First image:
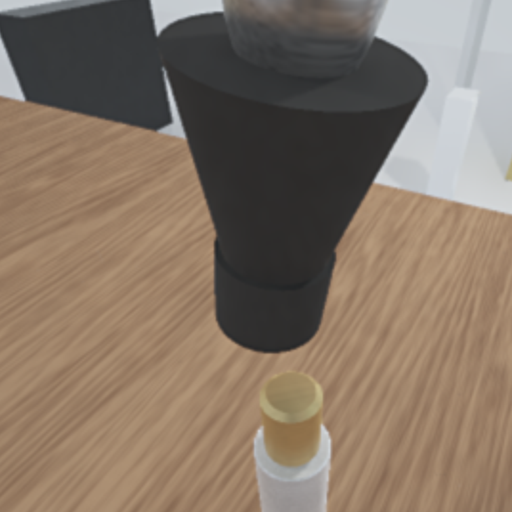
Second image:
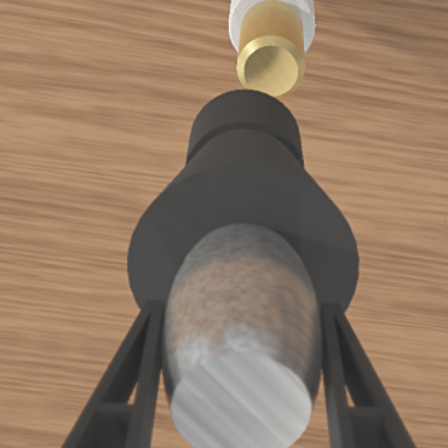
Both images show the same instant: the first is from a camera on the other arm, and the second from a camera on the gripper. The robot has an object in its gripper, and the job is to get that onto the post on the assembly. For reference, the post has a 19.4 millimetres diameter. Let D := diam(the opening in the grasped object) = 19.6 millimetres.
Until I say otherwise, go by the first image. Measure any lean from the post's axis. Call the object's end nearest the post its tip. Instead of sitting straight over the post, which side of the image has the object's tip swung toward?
Left
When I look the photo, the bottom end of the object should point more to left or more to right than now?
right
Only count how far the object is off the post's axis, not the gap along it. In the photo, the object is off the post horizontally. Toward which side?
The left side
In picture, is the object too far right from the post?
No
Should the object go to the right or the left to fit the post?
It should go to the right.
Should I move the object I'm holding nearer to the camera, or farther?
I should move it nearer.
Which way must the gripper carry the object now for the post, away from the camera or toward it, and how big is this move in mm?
Toward the camera, 9 mm.
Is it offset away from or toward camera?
Away
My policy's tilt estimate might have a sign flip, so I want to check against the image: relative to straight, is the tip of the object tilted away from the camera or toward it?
The tip is tilted away from the camera.
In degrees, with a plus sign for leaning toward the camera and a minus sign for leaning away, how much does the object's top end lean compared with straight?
+5°
